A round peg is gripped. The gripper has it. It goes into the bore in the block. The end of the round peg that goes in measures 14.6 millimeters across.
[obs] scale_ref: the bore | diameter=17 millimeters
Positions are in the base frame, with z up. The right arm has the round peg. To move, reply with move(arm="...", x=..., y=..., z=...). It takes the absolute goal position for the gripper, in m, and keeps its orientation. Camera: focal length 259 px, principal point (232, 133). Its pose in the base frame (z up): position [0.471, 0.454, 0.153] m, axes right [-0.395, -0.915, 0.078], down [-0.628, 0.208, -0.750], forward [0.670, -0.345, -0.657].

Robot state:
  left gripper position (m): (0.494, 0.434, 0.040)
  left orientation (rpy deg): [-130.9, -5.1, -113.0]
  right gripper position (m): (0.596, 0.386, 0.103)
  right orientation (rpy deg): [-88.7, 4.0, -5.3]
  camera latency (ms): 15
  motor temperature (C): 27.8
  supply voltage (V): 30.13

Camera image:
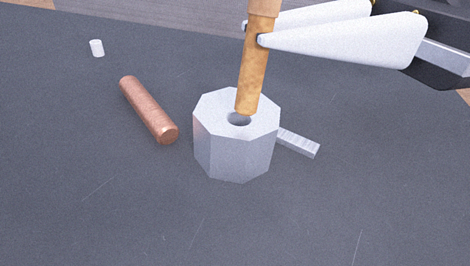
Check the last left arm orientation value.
[-130.9, -5.1, -113.0]
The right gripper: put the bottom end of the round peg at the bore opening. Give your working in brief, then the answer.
Now at (0.596, 0.386, 0.103)
Move by (0.010, -0.002, -0.012)
x: 0.596 + 0.010 = 0.606
y: 0.386 - 0.002 = 0.384
z: 0.103 - 0.012 = 0.091
So: move(arm="right", x=0.606, y=0.384, z=0.091)
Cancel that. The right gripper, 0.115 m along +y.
move(arm="right", x=0.596, y=0.501, z=0.103)
